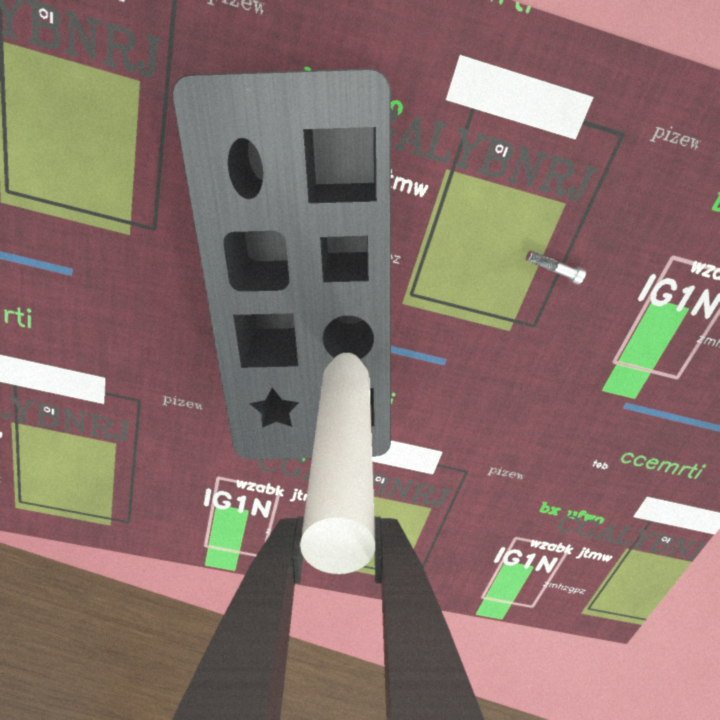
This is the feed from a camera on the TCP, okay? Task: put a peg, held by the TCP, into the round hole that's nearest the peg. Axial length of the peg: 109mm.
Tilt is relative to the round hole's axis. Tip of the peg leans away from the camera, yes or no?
Yes
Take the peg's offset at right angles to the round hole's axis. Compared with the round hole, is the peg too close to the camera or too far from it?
Too far
